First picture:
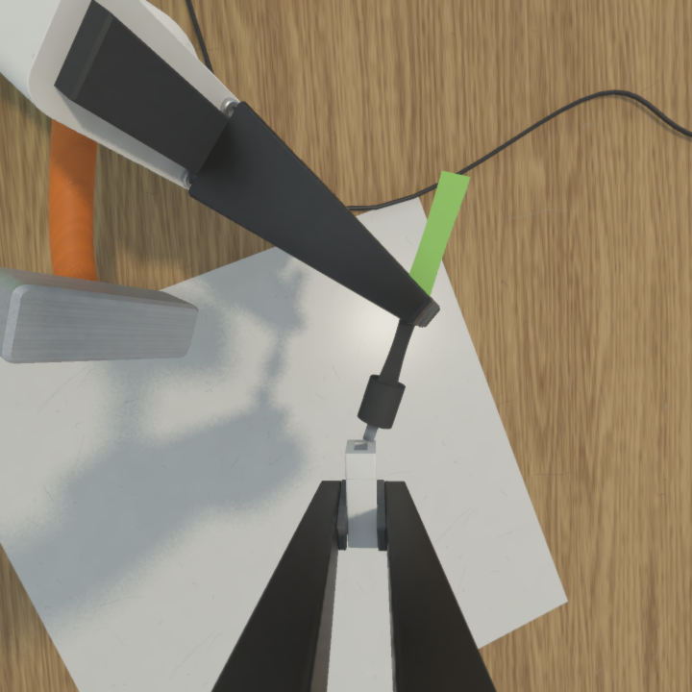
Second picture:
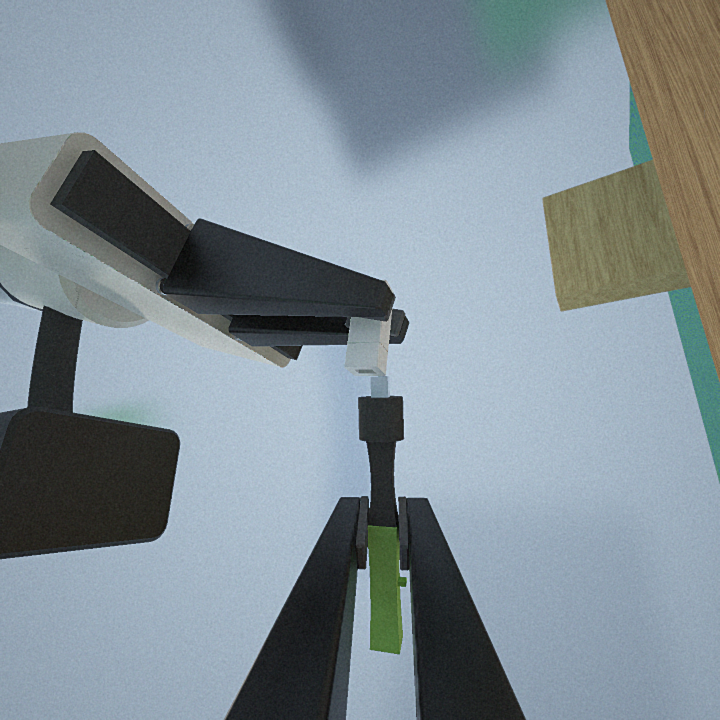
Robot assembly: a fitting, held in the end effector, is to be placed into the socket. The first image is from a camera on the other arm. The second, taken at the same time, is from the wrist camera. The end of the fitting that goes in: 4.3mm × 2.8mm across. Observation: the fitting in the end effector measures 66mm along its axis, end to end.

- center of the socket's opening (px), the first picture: [360, 446]
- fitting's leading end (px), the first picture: [368, 438]
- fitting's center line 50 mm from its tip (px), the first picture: [432, 246]
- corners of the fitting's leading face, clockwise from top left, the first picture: [365, 434], [375, 438], [372, 443], [362, 439]
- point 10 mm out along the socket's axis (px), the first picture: [359, 406]
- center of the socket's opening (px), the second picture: [365, 371]
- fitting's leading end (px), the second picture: [379, 376]
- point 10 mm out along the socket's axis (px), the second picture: [360, 410]
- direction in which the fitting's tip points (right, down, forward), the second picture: [-0.02, -1.00, 0.03]
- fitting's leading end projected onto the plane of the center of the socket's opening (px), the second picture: [380, 373]
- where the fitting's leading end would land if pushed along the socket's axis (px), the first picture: [369, 441]
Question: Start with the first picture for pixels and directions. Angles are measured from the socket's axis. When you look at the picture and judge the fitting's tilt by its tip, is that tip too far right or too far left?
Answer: The tip is too far left.
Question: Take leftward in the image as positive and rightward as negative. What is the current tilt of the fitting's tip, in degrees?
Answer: 19°
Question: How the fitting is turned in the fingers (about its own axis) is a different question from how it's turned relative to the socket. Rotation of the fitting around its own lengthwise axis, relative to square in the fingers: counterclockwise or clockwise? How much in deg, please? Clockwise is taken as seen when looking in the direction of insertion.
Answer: counterclockwise, 8 degrees
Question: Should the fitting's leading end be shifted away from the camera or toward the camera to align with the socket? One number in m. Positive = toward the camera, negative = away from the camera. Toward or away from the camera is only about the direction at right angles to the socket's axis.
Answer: 0.0033
